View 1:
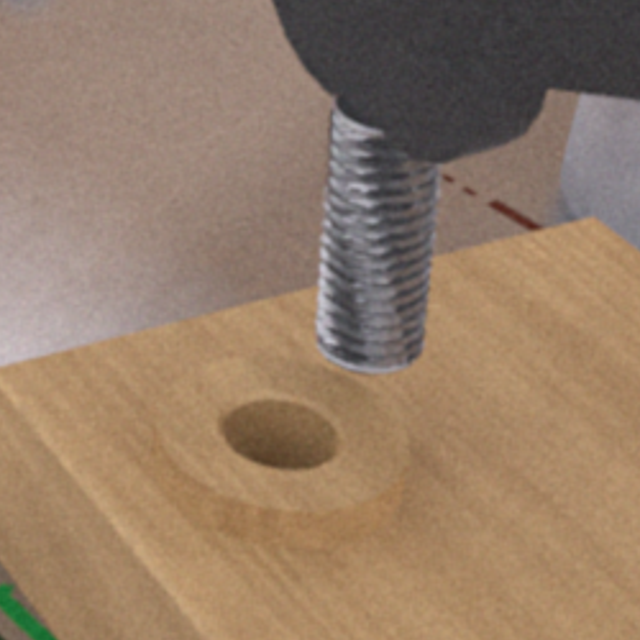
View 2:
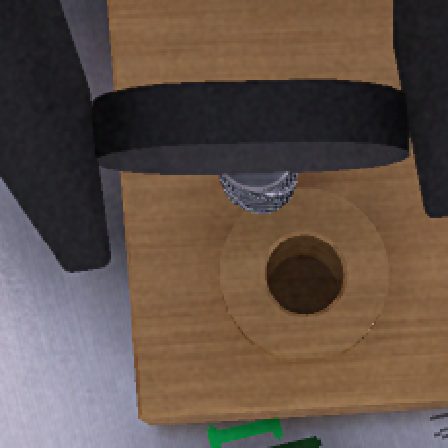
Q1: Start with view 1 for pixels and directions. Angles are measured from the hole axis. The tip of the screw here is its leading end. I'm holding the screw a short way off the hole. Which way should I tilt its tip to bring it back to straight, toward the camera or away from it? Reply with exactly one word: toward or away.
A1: toward

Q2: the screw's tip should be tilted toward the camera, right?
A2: yes

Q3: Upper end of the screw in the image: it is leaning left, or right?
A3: left

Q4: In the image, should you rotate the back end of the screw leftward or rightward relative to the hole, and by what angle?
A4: Rightward, 4°

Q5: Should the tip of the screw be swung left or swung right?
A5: It should be swung left.

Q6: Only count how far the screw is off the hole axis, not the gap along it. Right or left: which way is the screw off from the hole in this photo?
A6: It's off to the right.

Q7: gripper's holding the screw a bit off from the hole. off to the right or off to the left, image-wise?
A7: to the right

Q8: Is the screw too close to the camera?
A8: No.
